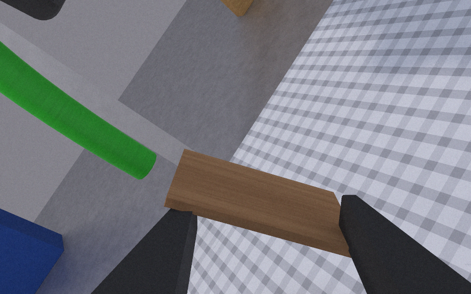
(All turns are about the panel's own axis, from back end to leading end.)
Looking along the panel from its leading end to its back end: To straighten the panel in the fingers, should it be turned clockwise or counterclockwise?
Clockwise

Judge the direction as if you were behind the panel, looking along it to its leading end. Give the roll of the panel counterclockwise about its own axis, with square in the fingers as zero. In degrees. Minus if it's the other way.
-17

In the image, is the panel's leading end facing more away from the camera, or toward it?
Away

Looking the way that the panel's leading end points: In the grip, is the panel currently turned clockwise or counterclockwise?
Clockwise
